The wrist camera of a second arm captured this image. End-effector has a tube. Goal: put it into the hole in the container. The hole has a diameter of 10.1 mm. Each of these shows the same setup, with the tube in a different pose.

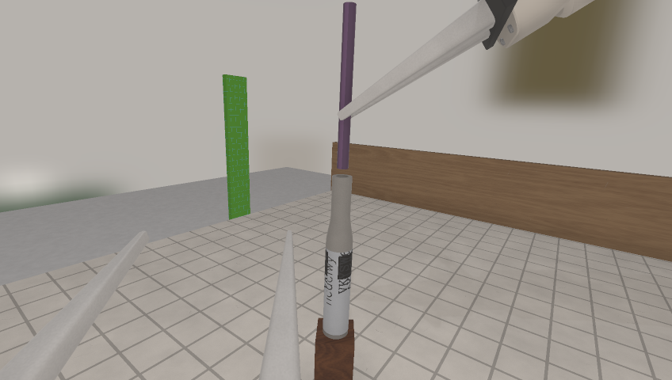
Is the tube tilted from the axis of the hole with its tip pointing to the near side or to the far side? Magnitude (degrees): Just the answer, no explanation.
0°
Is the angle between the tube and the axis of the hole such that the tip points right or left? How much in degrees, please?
0°
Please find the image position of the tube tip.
[342, 168]
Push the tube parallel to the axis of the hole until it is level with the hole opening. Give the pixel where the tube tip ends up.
[342, 176]

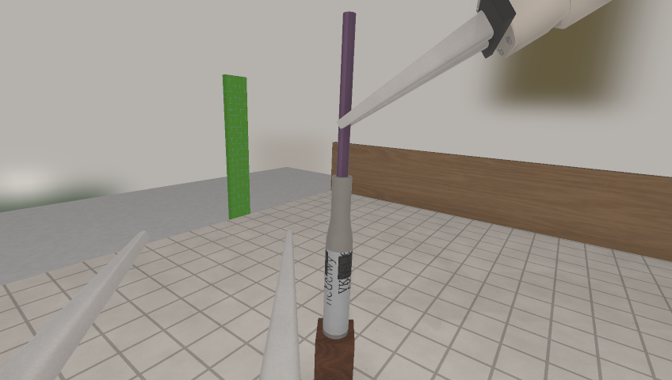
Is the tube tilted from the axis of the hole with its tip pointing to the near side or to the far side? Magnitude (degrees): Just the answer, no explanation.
0°
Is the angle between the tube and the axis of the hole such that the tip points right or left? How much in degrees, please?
0°
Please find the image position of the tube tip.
[342, 175]
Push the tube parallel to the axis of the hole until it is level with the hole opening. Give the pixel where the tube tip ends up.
[342, 176]

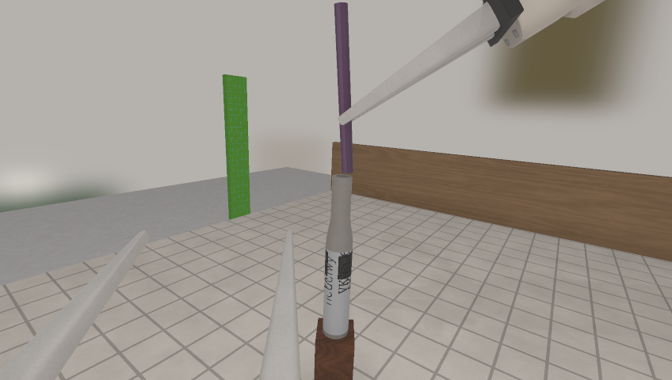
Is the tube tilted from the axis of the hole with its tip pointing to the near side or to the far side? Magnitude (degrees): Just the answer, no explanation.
far side, 4°
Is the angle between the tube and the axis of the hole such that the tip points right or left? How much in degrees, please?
right, 5°
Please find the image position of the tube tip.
[347, 171]
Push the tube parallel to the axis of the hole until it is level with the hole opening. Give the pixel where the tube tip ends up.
[347, 176]

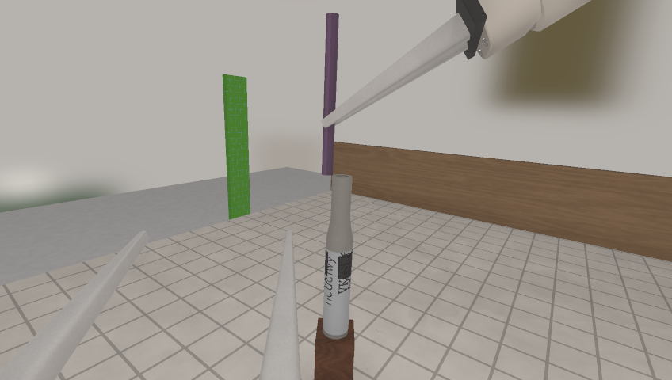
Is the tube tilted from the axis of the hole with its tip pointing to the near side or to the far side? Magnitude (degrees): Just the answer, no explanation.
0°
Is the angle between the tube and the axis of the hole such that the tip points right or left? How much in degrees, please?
0°
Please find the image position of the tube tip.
[327, 174]
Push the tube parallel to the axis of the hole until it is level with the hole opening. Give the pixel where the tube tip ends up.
[327, 174]

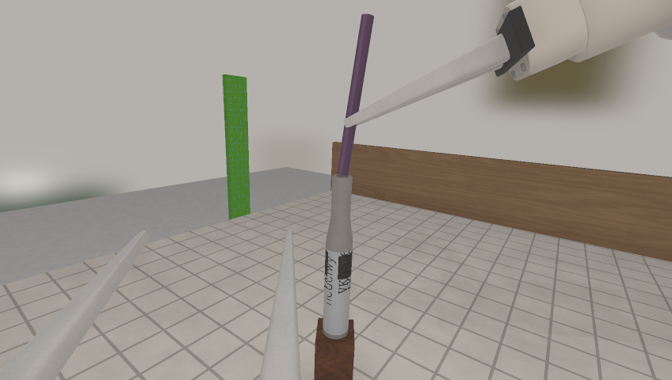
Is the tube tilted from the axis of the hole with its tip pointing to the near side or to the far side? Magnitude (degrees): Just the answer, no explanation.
near side, 3°
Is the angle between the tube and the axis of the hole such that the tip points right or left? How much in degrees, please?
left, 6°
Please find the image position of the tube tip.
[342, 174]
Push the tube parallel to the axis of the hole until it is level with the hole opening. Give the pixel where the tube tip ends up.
[342, 176]

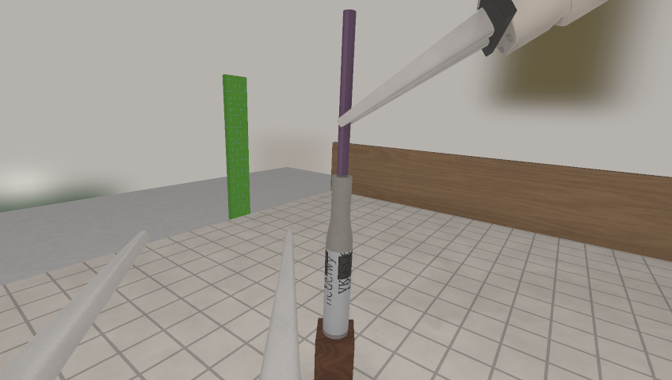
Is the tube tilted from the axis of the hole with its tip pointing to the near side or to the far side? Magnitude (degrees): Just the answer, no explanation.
0°
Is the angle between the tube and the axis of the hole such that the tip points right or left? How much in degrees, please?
0°
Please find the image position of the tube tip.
[342, 174]
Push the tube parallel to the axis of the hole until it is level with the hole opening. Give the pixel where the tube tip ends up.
[342, 176]

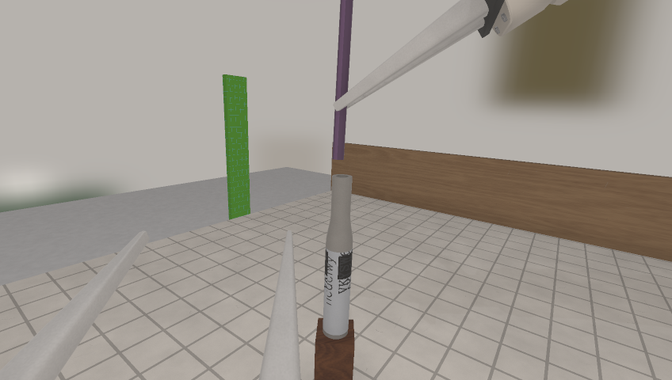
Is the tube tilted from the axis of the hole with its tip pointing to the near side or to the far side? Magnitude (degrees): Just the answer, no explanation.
near side, 3°
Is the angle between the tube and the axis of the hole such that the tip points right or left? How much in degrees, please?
left, 1°
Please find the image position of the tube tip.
[337, 159]
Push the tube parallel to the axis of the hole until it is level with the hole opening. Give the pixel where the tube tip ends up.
[337, 175]

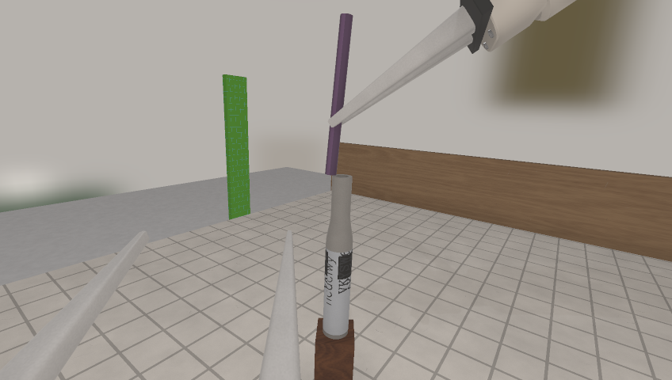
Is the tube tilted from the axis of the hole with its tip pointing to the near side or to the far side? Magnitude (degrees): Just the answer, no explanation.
0°
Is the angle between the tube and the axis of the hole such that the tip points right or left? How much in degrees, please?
left, 4°
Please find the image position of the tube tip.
[330, 174]
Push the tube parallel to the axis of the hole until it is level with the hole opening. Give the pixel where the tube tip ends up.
[330, 174]
